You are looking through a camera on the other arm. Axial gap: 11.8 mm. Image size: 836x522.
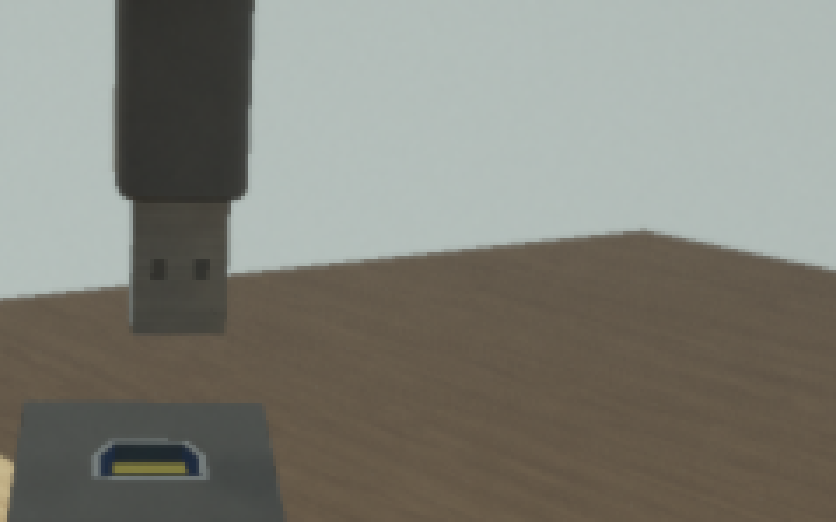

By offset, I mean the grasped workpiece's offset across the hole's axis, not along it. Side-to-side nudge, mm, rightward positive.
-2 mm

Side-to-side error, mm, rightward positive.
2 mm

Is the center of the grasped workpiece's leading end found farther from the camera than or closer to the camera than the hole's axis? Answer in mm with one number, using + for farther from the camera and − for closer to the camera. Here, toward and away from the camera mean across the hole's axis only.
2

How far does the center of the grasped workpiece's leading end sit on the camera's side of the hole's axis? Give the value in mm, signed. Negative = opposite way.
-2

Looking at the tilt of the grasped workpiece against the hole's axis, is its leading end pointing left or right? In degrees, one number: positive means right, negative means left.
0
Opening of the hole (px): (149, 459)
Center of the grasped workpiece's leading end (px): (176, 322)
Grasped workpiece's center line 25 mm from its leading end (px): (182, 26)
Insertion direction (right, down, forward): [-0.01, 0.92, 0.39]
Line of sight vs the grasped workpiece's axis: 72°
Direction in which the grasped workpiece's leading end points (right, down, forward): [-0.01, 0.92, 0.39]
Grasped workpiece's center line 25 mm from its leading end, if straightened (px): (182, 26)
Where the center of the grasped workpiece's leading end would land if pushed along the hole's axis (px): (173, 450)
